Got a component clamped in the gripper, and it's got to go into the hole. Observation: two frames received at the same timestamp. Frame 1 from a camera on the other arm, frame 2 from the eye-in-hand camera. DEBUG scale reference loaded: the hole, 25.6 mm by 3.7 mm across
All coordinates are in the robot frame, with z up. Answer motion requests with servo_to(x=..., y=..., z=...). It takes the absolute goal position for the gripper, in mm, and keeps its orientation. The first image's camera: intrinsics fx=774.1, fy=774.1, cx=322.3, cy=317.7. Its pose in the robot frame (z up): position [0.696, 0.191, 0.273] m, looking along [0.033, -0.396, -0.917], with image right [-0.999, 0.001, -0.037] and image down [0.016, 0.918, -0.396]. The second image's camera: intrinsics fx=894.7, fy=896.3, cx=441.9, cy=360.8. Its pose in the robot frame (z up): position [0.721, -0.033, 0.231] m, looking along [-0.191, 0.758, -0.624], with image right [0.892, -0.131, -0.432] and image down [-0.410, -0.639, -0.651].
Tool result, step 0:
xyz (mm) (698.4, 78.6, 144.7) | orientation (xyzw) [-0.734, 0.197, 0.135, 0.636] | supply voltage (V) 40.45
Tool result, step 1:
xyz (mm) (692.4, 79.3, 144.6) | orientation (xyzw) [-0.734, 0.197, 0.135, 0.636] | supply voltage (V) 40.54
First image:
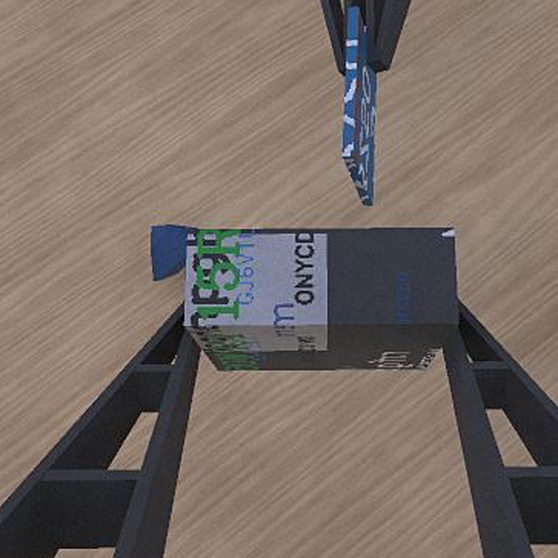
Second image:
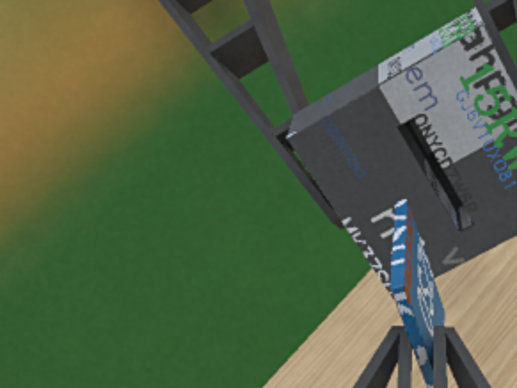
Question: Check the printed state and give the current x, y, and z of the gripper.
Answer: (692.4, 79.3, 144.6)
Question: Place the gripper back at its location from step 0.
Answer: servo_to(x=698.4, y=78.6, z=144.7)
